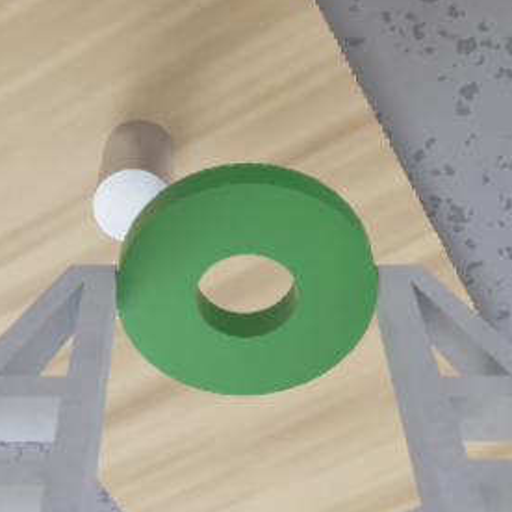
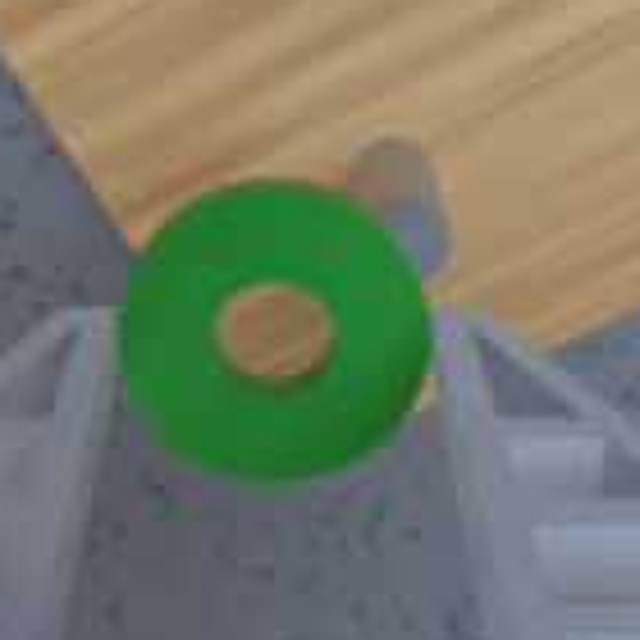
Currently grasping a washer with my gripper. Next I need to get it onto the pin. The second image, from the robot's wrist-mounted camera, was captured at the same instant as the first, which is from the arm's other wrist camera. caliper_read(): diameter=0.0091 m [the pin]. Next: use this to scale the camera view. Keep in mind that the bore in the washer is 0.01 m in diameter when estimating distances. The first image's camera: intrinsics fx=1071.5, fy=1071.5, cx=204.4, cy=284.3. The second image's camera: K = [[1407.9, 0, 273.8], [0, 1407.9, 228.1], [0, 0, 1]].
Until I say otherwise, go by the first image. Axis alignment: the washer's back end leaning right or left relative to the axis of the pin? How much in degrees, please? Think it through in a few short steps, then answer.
Leading end at (245, 272)
10 mm back along its center line: (248, 334)
If it were straight, that would be at (250, 324)
The difference has a component of 0.7 px left
At about 10.82 px/mm, that's 0.7 / 10.82 = 0.1 mm
Its back end leans asin(0.1 / 10) = 1° that way, so its leading end points right
Final answer: Left, 1 degree

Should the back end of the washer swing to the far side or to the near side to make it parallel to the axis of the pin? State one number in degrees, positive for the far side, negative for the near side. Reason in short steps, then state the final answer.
Leading end at (245, 272)
10 mm back along its center line: (248, 334)
If it were straight, that would be at (250, 324)
The difference has a component of 10.8 px to the far side
At about 9.27 px/mm, that's 10.8 / 9.27 = 1.2 mm
Its back end leans asin(1.2 / 10) = 7° that way, so its leading end points to the near side
Final answer: -7
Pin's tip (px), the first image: (133, 207)
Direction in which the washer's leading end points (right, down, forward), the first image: [0.00, -0.58, 0.81]
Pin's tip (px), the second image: (403, 242)
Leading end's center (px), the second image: (274, 322)
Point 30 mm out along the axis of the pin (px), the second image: (431, 413)
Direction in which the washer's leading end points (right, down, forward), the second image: [0.00, -0.31, 0.95]
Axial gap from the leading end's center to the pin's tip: 15.9 mm
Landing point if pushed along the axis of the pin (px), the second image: (276, 242)
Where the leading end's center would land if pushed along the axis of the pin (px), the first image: (238, 206)

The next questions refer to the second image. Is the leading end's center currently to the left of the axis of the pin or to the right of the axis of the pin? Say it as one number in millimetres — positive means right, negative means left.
-11.8

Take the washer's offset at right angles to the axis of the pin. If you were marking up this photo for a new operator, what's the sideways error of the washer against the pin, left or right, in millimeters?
Left, 11.8 mm
